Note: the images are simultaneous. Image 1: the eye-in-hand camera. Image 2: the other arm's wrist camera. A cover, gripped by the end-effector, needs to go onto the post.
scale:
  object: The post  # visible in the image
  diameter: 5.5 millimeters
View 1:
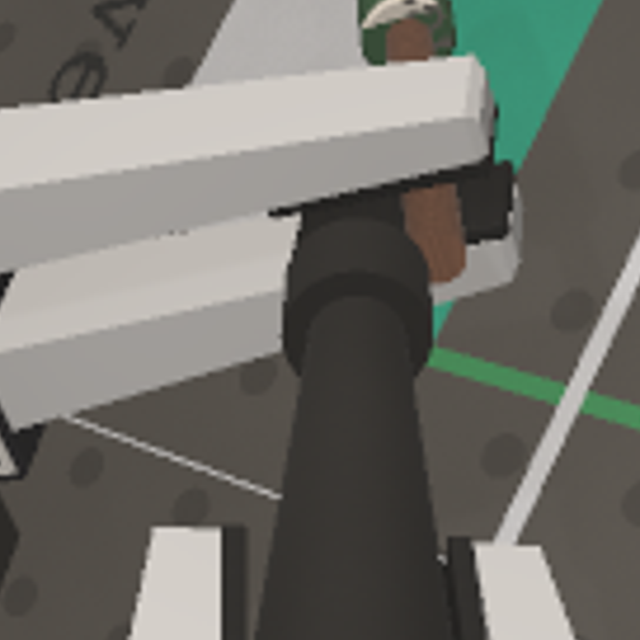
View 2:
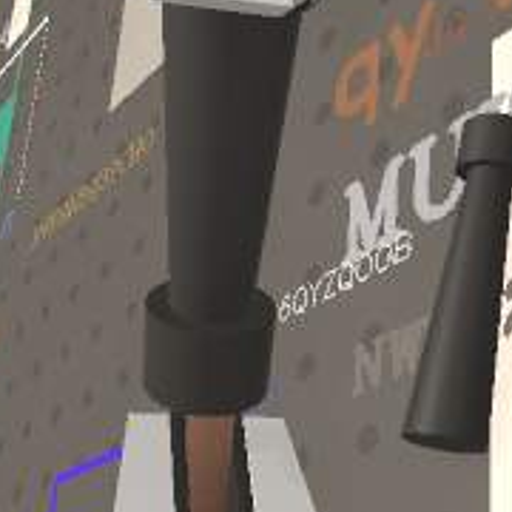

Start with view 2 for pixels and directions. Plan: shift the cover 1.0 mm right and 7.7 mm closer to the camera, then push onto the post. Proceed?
Not yet. That move goes the wrong way. Swing the cover's back end 2 degrees farther from the camera, pivoting on its leading end. Shift the cover 1.0 mm right and 7.7 mm farther from the camera. Then slide it straight on.
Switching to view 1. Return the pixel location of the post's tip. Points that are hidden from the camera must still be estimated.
(438, 259)
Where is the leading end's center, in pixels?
(358, 281)
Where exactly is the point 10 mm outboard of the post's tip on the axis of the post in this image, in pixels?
(445, 315)
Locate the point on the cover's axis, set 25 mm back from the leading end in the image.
(356, 435)
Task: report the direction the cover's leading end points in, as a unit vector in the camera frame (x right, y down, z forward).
[0.04, -0.59, 0.80]
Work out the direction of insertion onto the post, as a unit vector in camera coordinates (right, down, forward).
[0.00, -0.60, 0.80]
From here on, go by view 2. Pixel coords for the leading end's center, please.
(205, 385)
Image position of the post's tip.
(214, 378)
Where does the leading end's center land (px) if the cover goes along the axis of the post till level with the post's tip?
(203, 409)
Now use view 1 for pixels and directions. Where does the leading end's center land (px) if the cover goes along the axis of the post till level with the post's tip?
(356, 264)
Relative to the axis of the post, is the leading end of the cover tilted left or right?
Right
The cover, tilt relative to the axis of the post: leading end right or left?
Right
